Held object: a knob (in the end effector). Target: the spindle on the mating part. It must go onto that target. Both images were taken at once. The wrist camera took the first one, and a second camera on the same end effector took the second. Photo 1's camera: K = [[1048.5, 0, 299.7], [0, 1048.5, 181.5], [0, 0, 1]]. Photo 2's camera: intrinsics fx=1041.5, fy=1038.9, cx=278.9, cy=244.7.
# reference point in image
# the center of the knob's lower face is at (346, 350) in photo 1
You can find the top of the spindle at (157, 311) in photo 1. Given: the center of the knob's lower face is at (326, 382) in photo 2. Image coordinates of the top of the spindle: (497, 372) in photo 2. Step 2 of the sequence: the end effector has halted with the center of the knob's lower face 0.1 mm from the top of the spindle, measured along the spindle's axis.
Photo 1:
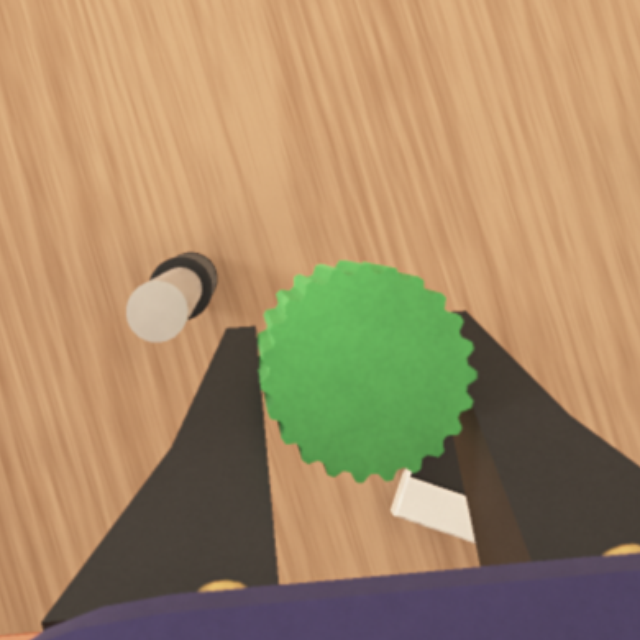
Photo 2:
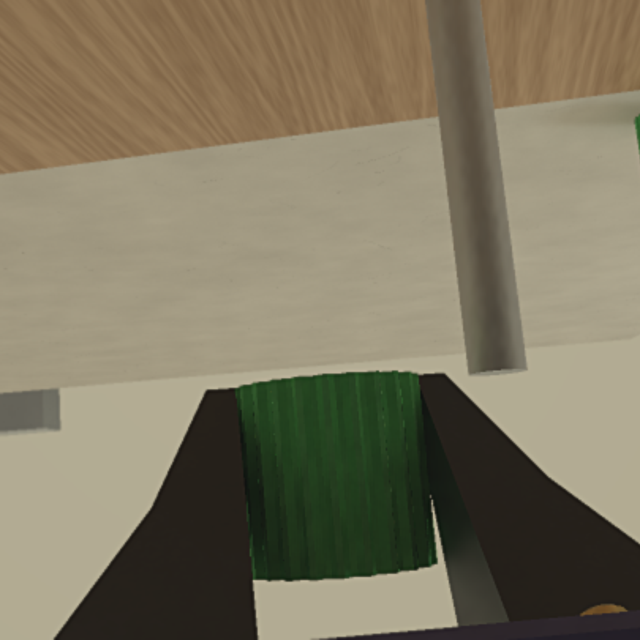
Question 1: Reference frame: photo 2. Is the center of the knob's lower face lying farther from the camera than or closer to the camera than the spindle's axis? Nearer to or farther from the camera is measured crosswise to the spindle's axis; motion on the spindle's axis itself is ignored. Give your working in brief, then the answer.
Leading end at (326, 382), spindle at (497, 372)
Gap along the axis ≈ 0.1 mm
Pushed straight on, it lands at (326, 380)
Its miss has a component of 6.9 px closer to the camera
Scale that way ≈ 0.59 px/mm
Offset = 6.9 / 0.59 = 11.7 mm
So: closer
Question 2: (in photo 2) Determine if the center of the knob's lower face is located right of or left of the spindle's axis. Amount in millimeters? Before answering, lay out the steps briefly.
Leading end at (326, 382), spindle at (497, 372)
Gap along the axis ≈ 0.1 mm
Pushed straight on, it lands at (326, 380)
Its miss has a component of 171.6 px left
Scale that way ≈ 7.36 px/mm
Offset = 171.6 / 7.36 = 23.3 mm
So: left, 23.3 mm
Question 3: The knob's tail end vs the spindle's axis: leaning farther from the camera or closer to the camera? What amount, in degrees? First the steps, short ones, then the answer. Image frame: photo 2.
Leading end at (326, 382)
20 mm back along its center line: (339, 537)
If it were straight, that would be at (339, 537)
The difference has a component of 0.0 px closer to the camera
At about 0.81 px/mm, that's 0.0 / 0.81 = 0.0 mm
Its tail end leans asin(0.0 / 20) = 0° that way
So: 0°
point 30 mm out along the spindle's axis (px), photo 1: (136, 331)
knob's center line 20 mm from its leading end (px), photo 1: (364, 368)
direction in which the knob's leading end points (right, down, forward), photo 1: [-0.06, 0.05, 1.00]
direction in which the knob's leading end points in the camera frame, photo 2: [-0.08, -0.97, 0.22]
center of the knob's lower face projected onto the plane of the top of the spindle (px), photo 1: (346, 350)
